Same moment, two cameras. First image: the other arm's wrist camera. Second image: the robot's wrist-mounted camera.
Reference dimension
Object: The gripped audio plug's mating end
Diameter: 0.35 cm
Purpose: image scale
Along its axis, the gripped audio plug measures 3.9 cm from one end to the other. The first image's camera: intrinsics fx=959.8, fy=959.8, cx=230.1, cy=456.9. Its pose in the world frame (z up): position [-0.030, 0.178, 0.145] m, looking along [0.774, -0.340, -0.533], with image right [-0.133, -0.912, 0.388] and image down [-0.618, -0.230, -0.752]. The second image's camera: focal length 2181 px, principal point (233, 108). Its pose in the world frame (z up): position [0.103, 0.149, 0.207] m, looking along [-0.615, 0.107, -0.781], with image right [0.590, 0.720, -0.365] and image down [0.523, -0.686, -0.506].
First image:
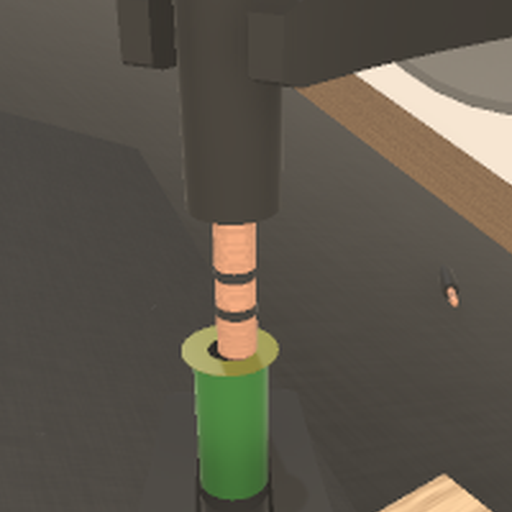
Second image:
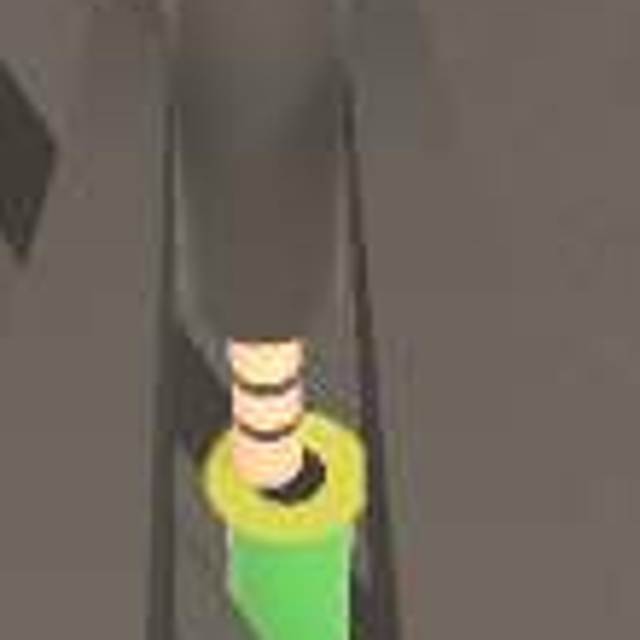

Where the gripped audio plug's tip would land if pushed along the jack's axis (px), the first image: (237, 354)
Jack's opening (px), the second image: (288, 475)
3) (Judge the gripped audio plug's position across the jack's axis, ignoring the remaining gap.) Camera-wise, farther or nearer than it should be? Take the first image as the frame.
Nearer
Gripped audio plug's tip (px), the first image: (237, 353)
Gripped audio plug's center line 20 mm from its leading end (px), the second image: (261, 199)
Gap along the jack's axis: 0.2 mm
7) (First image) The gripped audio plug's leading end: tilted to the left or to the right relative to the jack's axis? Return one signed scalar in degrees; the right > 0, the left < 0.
0
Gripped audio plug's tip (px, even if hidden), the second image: (268, 466)
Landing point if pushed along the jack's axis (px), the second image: (268, 468)
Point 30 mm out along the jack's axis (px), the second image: (280, 46)
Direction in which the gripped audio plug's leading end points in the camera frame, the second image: [0.03, 0.74, 0.67]
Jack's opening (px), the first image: (229, 349)
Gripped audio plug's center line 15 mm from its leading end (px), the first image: (233, 192)
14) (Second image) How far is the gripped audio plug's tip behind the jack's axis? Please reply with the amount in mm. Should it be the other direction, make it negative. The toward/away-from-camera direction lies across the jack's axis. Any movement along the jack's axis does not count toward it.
0.5
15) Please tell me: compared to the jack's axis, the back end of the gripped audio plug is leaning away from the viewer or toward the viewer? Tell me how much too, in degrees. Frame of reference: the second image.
0°
